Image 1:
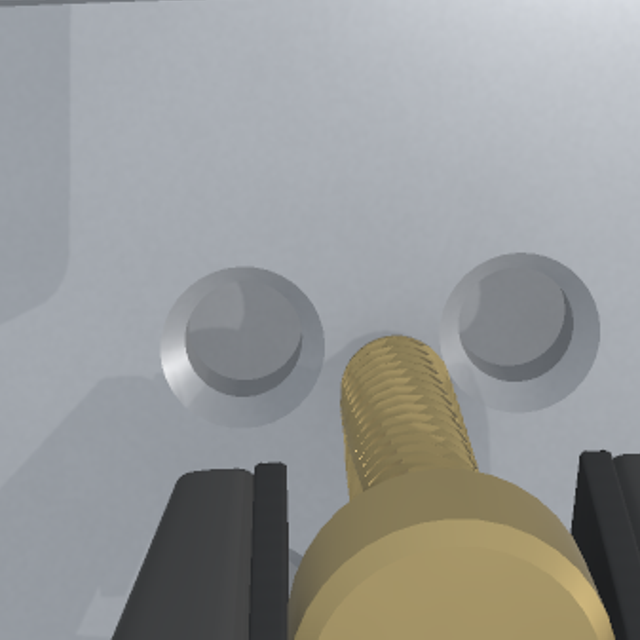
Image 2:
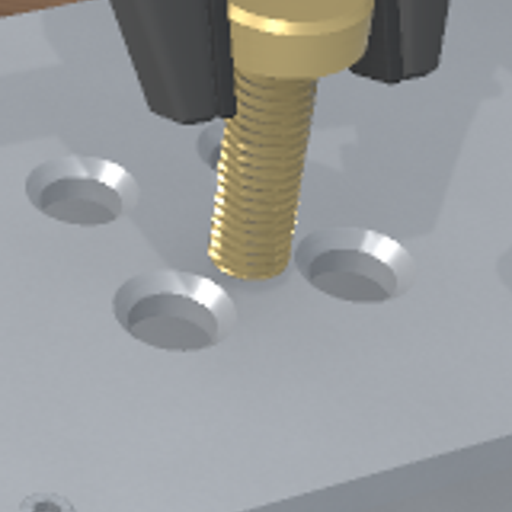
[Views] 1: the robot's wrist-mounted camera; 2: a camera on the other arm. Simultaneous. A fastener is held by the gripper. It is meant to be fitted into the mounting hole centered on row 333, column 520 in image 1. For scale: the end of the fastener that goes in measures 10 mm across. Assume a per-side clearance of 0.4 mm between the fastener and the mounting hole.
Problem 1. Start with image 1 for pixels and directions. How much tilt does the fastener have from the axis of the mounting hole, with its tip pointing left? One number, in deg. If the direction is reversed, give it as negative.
0.3
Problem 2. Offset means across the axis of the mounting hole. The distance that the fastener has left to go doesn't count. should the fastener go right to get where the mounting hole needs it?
yes
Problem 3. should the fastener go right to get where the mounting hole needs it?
yes
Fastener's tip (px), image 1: (394, 387)
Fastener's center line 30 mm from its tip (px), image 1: (435, 592)
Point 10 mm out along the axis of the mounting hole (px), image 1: (542, 379)
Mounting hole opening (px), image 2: (174, 309)
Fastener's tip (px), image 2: (248, 256)
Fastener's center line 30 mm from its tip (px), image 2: (278, 52)
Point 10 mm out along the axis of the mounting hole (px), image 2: (183, 245)
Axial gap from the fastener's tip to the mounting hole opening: 2.3 mm
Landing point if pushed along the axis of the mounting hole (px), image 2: (246, 271)
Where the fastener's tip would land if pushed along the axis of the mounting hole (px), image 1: (392, 376)
